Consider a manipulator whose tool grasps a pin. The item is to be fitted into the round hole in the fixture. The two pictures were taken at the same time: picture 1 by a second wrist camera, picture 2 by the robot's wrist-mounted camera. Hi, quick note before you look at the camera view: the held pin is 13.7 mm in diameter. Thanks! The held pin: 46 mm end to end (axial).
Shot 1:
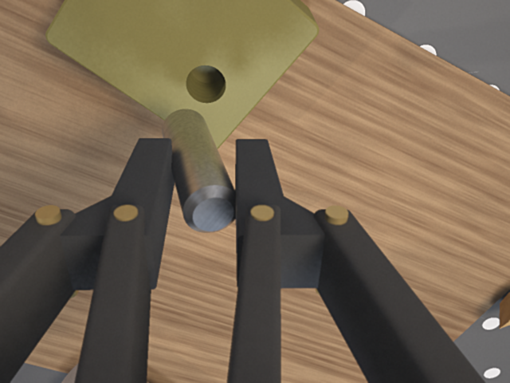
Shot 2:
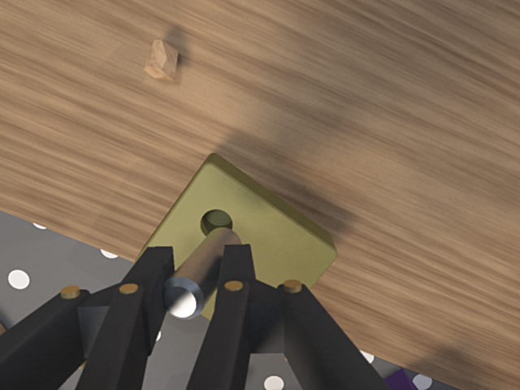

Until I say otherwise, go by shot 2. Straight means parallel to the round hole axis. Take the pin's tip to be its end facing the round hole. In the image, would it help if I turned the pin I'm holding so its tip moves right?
No
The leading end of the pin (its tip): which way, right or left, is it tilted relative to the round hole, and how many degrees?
Right, 13°
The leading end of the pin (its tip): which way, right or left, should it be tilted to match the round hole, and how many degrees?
Left, 13°
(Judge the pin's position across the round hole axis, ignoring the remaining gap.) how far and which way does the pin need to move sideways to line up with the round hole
5.0 mm left
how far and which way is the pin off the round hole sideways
5.0 mm right
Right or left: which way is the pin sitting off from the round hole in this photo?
right
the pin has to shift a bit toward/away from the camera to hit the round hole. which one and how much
away, 3.8 mm
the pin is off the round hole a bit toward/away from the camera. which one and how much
toward, 3.8 mm
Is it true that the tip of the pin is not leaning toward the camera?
No
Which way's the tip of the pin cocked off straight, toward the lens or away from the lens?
Toward
